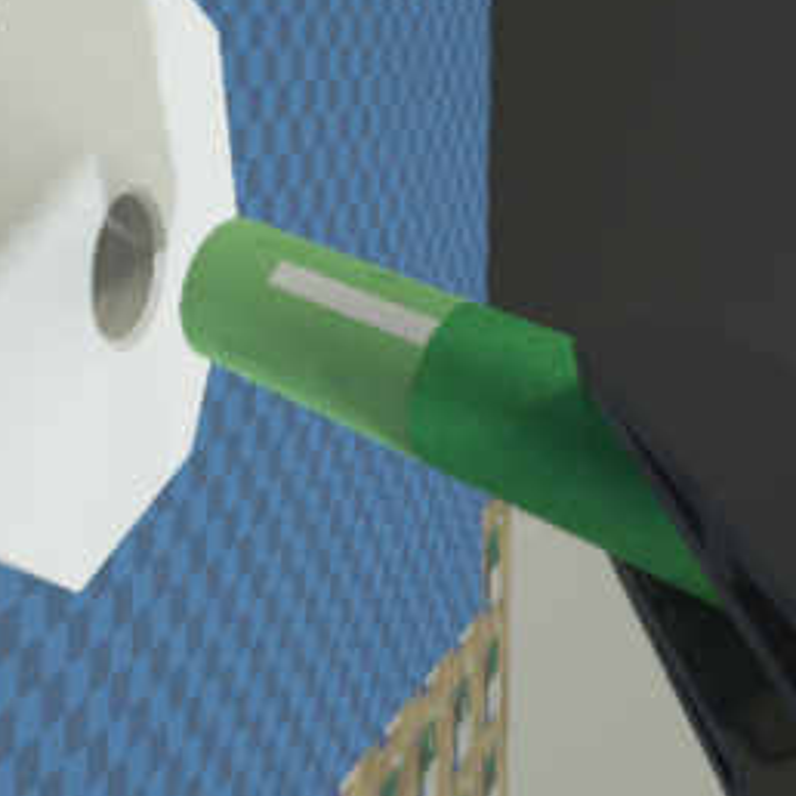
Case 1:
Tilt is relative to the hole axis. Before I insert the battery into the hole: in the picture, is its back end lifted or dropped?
Dropped
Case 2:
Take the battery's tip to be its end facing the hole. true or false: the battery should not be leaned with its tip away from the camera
true
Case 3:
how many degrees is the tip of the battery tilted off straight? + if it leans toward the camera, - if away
-10°
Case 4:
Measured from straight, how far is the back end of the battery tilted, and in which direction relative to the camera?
10°, toward the camera
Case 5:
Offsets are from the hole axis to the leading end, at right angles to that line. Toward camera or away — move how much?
4.8 mm toward the camera.
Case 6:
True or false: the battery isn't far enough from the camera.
False
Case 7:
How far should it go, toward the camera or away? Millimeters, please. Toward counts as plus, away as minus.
+4.8 mm
